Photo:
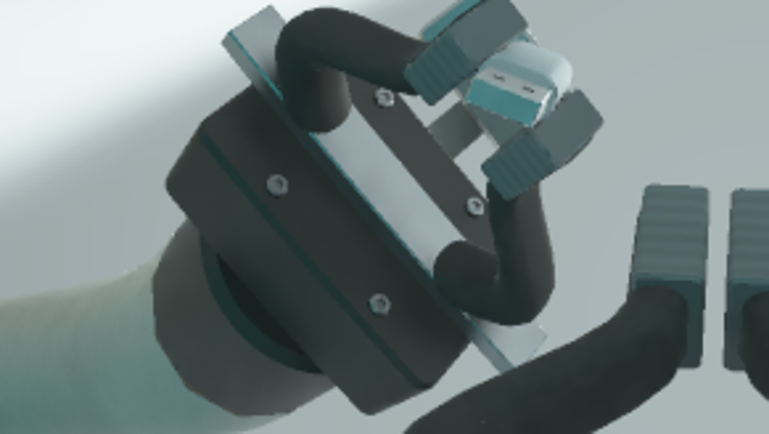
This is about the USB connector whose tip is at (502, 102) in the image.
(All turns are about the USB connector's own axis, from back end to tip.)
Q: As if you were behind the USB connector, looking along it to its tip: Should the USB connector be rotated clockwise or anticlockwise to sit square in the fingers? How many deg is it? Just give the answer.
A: 30° anticlockwise
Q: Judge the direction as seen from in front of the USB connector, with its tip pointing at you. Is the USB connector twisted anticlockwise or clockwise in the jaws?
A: anticlockwise
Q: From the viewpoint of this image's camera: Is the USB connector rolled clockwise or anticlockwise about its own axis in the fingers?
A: anticlockwise
